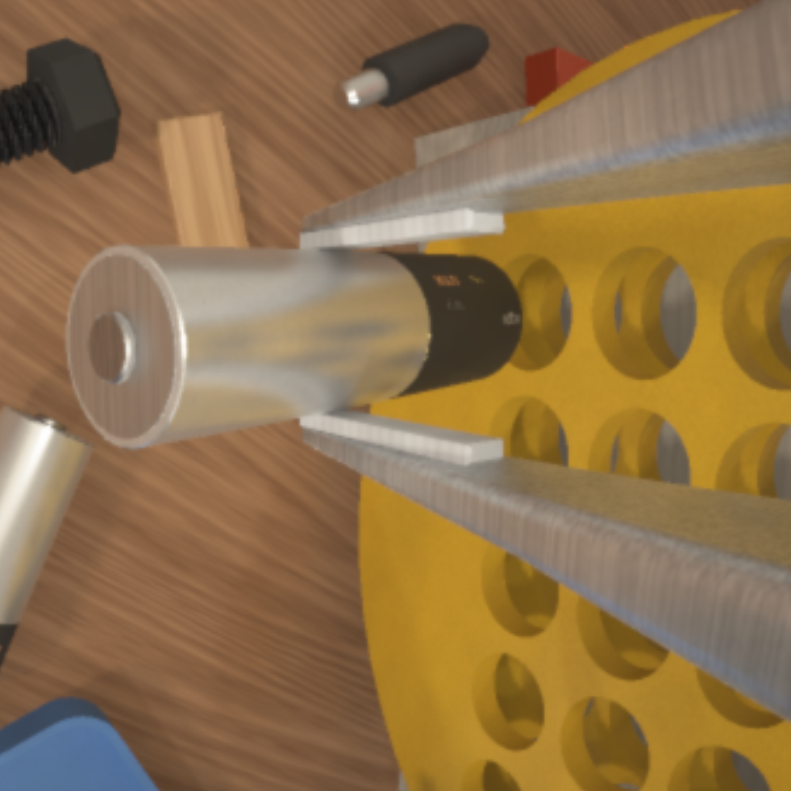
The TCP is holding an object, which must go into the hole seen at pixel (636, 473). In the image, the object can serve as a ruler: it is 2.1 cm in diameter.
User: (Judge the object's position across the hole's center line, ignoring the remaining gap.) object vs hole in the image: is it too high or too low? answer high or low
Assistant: high

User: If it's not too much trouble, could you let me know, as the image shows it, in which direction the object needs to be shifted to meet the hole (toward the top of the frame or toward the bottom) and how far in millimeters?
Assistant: Toward the bottom of the frame, 29 mm

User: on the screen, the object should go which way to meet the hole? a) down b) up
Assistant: a

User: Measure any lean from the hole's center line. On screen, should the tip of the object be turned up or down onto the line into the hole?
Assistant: down

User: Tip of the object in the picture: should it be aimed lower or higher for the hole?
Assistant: lower

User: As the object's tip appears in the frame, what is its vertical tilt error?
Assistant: Tip tilted up

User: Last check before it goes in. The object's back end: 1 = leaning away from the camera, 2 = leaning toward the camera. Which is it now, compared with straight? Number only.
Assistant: 2

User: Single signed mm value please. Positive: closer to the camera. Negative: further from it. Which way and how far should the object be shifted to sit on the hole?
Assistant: 16
